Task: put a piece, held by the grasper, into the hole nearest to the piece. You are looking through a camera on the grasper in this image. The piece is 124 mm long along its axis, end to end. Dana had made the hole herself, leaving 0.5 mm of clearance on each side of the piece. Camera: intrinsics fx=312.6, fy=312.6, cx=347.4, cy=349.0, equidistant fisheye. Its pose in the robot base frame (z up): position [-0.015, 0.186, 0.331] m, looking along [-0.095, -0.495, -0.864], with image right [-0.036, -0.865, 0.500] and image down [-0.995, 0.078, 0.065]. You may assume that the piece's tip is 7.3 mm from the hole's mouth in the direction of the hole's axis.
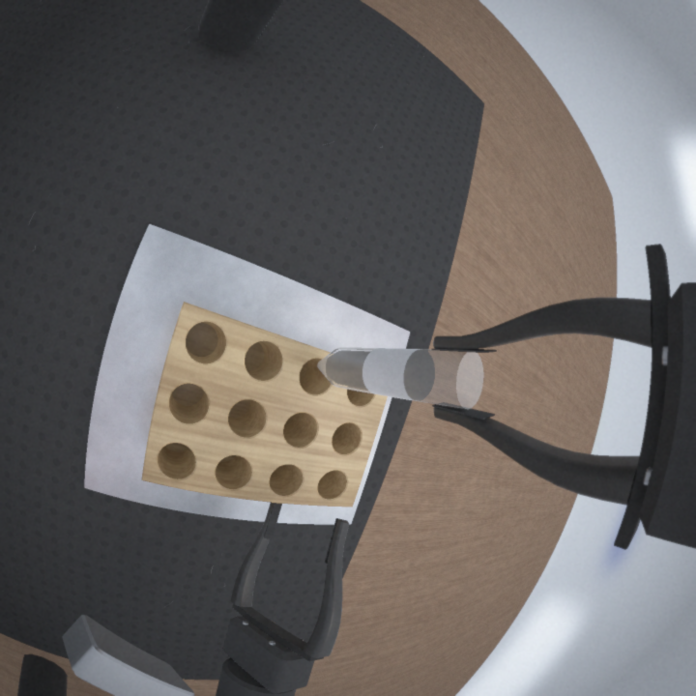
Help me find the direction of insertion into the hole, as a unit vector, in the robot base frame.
[0.00, 0.00, -1.00]
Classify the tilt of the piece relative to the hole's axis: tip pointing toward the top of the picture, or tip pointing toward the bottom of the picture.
down
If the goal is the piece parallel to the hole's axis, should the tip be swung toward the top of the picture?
yes
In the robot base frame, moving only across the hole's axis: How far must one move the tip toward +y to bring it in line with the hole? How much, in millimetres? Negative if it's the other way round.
+0.9
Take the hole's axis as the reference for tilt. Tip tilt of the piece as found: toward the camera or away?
As found, the tip is tilted 8° toward the camera.
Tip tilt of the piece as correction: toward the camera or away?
As correction, the tip should be tilted 8° away from the camera.
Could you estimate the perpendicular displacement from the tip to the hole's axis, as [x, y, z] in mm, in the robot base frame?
[-9.9, 0.9, 0.0]
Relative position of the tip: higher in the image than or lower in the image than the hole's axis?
higher
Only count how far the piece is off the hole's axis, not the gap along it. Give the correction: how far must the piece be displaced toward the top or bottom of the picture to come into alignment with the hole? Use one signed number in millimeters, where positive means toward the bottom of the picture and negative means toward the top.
+9.5 mm
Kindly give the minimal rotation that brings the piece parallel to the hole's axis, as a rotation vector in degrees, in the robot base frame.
[-10, -2, 0]
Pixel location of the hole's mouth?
(316, 376)
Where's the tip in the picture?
(321, 365)
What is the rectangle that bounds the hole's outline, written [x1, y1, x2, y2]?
[299, 358, 333, 395]
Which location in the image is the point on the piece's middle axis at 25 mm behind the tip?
(341, 367)
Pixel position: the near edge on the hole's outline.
(300, 372)
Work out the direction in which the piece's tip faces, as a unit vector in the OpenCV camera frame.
[-0.63, -0.02, 0.77]
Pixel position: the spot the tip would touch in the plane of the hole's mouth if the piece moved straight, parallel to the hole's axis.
(317, 364)
